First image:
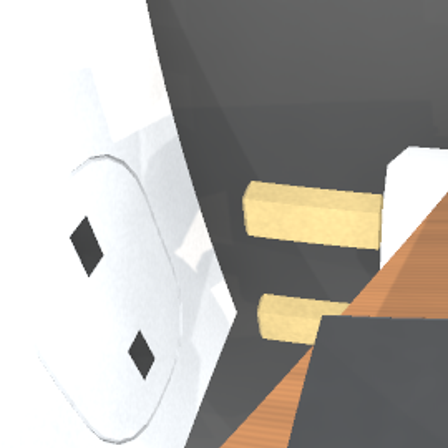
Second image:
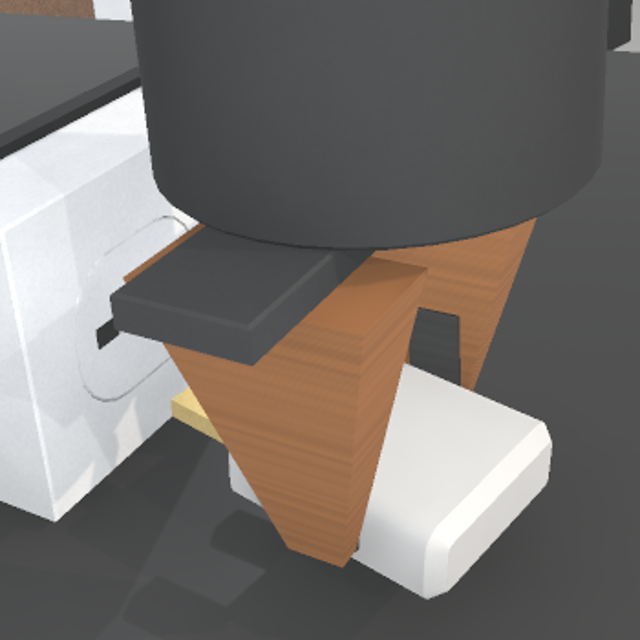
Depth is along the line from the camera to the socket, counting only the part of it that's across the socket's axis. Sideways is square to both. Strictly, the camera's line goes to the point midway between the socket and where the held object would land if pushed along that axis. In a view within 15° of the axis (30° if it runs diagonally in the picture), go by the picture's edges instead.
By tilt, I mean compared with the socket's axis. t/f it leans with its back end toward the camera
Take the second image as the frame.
true

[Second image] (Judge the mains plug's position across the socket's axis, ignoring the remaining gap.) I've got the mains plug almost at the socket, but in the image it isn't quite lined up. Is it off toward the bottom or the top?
bottom

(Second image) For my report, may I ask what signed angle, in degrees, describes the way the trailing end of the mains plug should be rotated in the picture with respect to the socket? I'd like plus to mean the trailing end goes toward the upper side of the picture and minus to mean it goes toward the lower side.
+9°

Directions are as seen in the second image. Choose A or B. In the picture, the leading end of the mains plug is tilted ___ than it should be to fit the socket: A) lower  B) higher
B

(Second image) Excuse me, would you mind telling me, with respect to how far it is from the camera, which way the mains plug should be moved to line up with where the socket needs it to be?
Nearer the camera

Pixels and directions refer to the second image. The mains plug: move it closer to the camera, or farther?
Closer
